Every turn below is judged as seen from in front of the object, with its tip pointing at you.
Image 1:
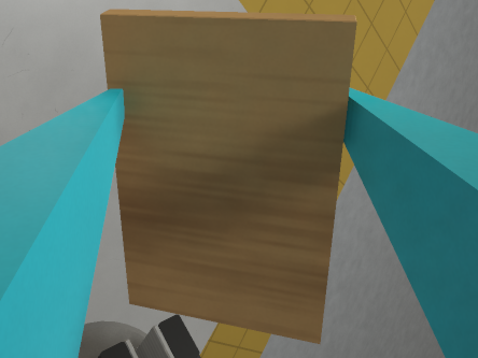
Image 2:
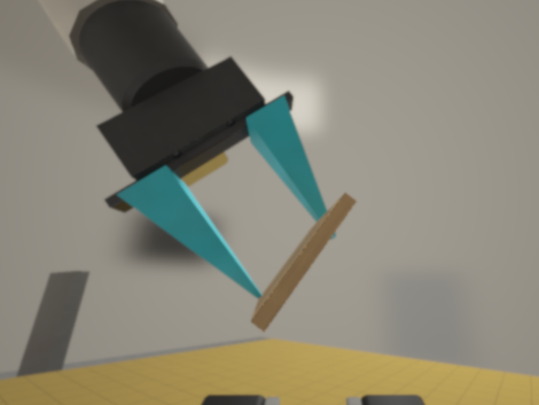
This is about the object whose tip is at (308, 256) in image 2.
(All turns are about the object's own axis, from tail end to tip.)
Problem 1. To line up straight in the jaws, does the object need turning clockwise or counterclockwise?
clockwise
